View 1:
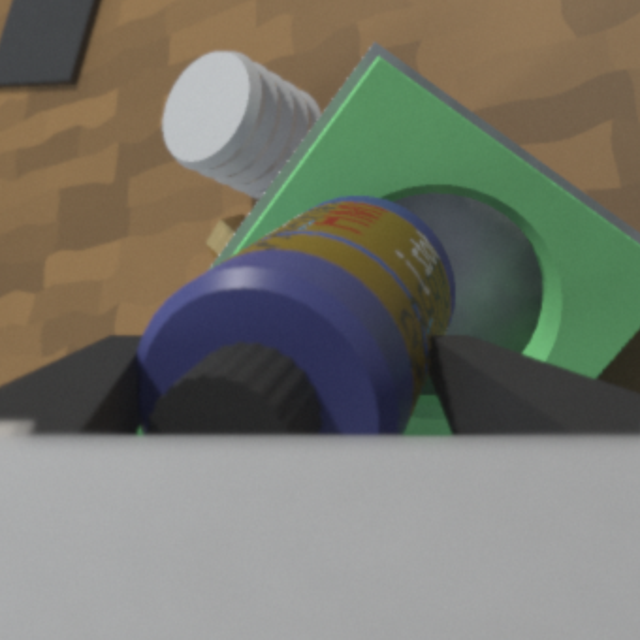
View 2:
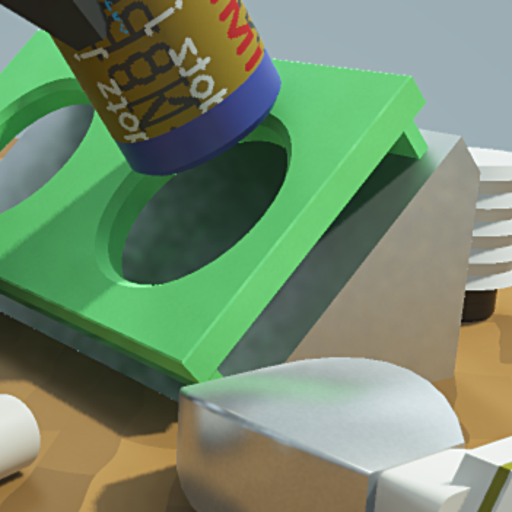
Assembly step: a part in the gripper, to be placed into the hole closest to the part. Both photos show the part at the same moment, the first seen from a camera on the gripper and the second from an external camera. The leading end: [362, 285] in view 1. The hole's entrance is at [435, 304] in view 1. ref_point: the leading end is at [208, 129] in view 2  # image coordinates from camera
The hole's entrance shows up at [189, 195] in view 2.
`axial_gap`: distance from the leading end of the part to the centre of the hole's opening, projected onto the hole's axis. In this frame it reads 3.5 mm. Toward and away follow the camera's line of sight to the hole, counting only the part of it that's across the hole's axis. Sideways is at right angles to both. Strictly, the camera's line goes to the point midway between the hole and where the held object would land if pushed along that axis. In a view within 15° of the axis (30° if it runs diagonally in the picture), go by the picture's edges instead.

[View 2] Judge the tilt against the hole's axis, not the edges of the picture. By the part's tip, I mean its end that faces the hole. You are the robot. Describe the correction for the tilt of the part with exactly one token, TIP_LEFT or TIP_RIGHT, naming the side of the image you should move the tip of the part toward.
TIP_RIGHT
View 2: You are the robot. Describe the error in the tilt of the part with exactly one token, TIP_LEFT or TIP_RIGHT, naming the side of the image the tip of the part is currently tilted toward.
TIP_LEFT
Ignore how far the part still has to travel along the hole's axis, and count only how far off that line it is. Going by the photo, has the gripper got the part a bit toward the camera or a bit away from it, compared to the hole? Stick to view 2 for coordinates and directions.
A bit away from the camera, 9.6 mm.
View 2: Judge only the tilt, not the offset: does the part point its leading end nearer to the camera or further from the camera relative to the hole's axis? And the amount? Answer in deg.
Nearer, 10°
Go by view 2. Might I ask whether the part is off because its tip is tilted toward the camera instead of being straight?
Yes
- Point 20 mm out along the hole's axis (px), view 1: [445, 337]
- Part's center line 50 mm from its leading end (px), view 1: [284, 374]
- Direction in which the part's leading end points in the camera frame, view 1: [0.34, -0.15, 0.93]
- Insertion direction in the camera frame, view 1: [0.13, -0.16, 0.98]
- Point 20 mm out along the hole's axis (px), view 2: [133, 124]
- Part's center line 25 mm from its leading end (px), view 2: [147, 20]
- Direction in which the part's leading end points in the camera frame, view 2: [0.49, 0.70, 0.52]
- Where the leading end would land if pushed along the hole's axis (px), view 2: [216, 141]
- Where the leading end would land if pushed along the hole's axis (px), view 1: [362, 280]
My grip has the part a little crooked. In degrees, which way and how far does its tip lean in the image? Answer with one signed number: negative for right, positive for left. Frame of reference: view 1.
-12°
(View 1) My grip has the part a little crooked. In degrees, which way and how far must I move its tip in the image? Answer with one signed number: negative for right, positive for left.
12°
